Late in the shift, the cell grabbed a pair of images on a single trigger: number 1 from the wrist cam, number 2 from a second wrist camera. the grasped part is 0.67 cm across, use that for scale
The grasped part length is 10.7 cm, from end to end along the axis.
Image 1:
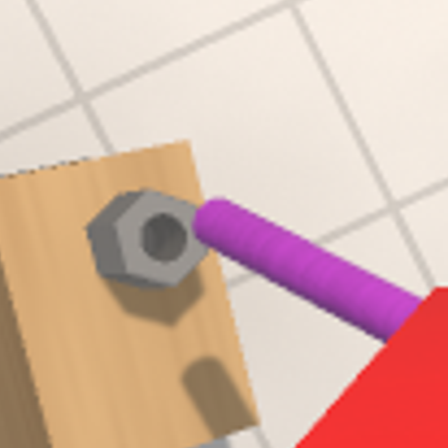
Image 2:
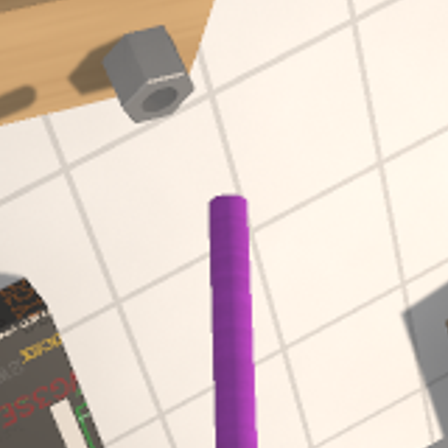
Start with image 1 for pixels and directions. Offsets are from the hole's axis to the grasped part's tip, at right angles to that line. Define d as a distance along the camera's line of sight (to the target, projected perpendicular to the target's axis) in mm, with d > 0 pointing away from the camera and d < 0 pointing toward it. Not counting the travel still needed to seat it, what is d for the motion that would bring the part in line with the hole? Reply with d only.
4.3
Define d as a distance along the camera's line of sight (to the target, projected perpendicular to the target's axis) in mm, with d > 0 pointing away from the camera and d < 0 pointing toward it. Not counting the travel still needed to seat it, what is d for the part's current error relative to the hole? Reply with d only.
-4.3
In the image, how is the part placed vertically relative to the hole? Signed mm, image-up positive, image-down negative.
+1.3 mm
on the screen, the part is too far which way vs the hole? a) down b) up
b
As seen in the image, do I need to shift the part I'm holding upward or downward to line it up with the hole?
downward
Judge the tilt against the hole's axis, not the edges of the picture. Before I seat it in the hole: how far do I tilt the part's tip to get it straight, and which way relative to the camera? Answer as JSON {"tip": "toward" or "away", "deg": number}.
{"tip": "away", "deg": 4}
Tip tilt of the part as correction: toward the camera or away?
As correction, the tip should be tilted 4° away from the camera.
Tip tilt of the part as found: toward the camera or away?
As found, the tip is tilted 4° toward the camera.
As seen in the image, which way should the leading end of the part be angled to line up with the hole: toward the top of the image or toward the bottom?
bottom
